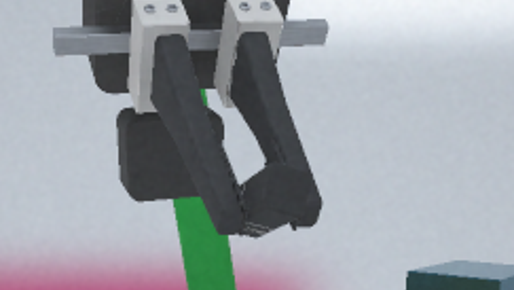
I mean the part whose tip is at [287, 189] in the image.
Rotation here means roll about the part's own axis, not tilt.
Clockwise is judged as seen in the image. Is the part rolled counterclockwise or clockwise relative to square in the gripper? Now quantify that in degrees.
Clockwise, 19.3 degrees
